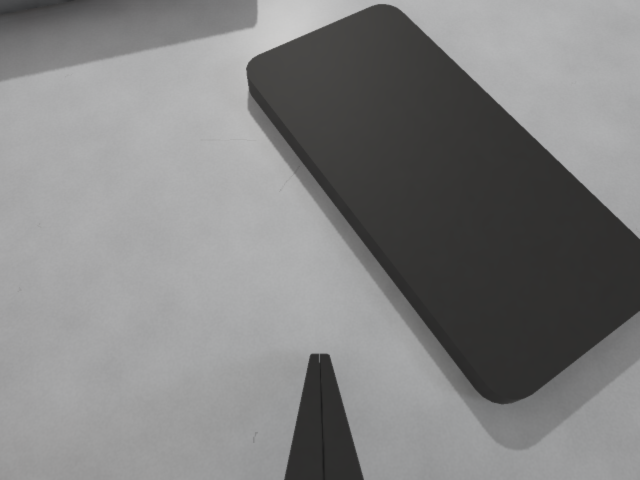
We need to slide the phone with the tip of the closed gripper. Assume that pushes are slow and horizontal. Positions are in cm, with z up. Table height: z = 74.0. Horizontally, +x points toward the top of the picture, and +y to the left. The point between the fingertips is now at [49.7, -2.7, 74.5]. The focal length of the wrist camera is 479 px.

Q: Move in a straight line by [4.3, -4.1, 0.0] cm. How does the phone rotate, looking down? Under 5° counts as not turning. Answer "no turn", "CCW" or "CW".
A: CCW
